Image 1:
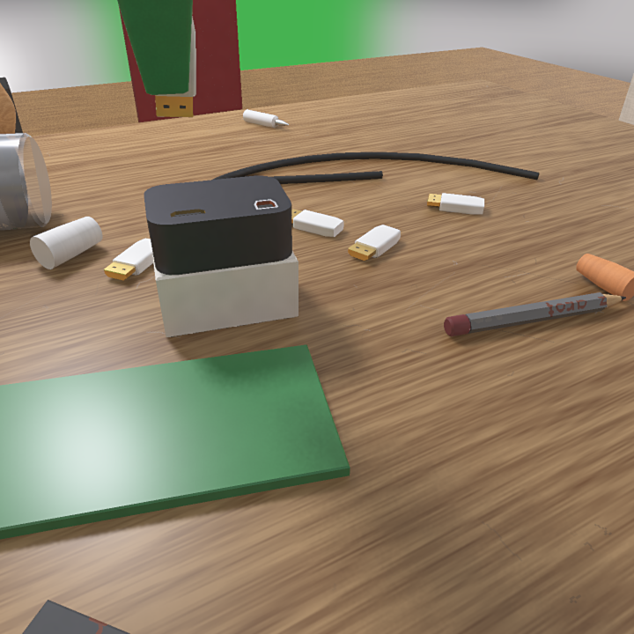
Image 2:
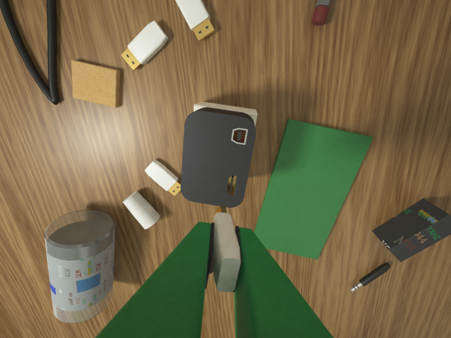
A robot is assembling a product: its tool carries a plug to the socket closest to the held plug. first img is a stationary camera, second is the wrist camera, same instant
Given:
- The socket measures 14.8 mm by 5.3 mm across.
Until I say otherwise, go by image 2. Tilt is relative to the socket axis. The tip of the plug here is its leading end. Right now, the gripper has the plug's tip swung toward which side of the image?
Left
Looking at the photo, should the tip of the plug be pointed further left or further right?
It should be pointed further right.
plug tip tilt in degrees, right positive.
-11
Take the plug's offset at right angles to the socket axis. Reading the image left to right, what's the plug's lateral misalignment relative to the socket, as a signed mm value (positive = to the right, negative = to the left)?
-4 mm
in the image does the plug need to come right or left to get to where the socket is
right
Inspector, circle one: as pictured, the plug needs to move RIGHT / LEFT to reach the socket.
Right
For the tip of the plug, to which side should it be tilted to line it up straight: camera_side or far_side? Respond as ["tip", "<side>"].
["tip", "camera_side"]
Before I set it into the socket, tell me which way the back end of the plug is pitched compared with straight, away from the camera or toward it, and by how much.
Toward the camera by 5°
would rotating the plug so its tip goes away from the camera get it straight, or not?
no
